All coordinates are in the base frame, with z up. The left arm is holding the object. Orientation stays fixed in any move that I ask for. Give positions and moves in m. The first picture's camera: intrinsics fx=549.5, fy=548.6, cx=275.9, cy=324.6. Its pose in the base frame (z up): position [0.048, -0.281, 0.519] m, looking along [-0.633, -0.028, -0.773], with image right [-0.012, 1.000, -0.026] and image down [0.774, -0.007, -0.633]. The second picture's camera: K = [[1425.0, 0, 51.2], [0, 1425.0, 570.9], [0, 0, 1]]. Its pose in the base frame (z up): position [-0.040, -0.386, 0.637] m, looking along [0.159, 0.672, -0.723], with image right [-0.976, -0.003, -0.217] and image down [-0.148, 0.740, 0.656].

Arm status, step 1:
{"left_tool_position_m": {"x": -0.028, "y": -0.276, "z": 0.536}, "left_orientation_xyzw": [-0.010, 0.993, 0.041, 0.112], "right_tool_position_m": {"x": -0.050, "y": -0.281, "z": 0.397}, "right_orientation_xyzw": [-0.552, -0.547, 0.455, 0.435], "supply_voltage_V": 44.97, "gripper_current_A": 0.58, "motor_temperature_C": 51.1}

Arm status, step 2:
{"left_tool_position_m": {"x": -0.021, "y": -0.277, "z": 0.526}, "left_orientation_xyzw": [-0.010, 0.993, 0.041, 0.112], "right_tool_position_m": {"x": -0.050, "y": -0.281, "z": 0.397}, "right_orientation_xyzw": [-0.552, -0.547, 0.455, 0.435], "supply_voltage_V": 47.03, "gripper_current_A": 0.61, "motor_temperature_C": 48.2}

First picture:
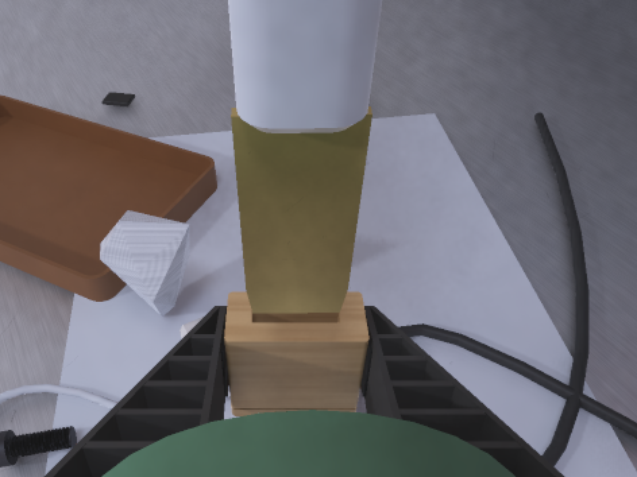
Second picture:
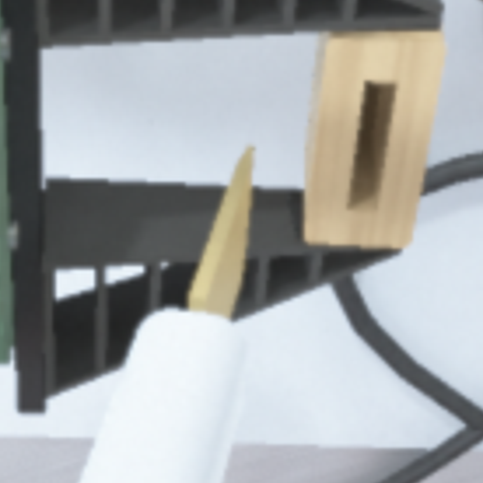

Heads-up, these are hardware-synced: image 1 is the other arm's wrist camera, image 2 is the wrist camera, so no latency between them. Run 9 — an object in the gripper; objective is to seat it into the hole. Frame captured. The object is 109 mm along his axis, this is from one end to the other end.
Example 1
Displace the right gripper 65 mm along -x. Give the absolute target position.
{"x": -0.115, "y": -0.281, "z": 0.397}

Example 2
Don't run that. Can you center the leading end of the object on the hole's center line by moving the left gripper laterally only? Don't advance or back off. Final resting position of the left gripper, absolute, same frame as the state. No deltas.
{"x": -0.041, "y": -0.276, "z": 0.524}
